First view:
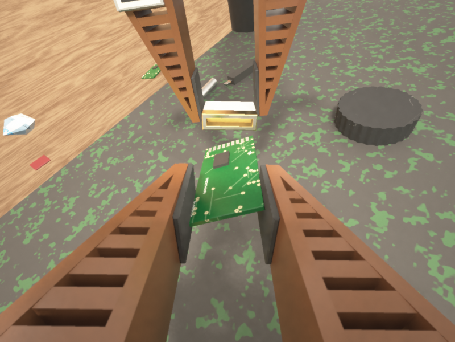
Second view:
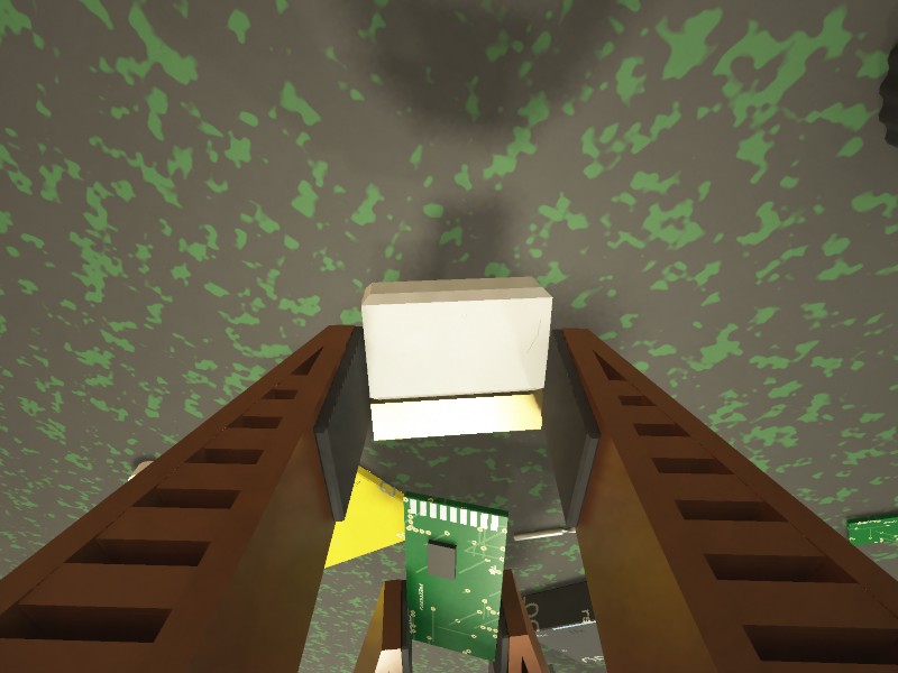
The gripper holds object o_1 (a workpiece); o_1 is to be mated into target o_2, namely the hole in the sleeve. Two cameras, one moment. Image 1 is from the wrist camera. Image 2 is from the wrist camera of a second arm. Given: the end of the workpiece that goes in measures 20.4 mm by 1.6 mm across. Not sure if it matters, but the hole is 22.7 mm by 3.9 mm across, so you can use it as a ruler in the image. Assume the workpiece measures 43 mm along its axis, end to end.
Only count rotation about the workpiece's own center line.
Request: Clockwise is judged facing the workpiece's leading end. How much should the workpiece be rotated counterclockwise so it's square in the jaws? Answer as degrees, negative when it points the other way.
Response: 20
